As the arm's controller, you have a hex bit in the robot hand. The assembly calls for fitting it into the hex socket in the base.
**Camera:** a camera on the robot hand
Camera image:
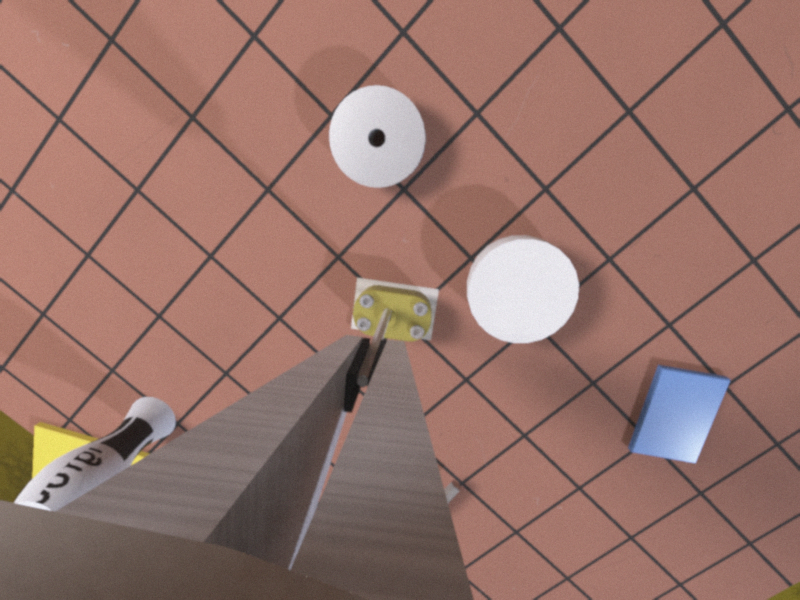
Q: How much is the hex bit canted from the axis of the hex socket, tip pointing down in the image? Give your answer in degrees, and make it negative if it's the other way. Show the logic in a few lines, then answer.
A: Tip at [387, 311]
50 mm back along its center line: [375, 345]
If it were straight, that would be at [375, 343]
The difference has a component of 1.7 px down in the image
At about 2.93 px/mm, that's 1.7 / 2.93 = 0.6 mm
Its tail end leans asin(0.6 / 50) = 1° that way, so its tip points up in the image
So: -1
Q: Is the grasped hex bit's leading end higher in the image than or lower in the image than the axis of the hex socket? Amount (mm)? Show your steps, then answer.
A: Tip at [387, 311], hex socket at [387, 318]
Gap along the axis ≈ 1.1 mm
Pushed straight in, it lands at [387, 311]
Its miss has a component of 7.3 px up in the image
Scale that way ≈ 2.22 px/mm
Offset = 7.3 / 2.22 = 3.3 mm
So: Higher, 3.3 mm
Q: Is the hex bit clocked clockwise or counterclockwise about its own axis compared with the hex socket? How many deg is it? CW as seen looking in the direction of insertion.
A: Can't tell exactly from this view: somewhere between 23° clockwise and 7° counterclockwise. I'd look again from closer, or from another side.
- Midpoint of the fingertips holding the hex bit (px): [374, 354]
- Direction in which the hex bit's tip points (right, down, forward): [0.05, -0.20, 0.98]
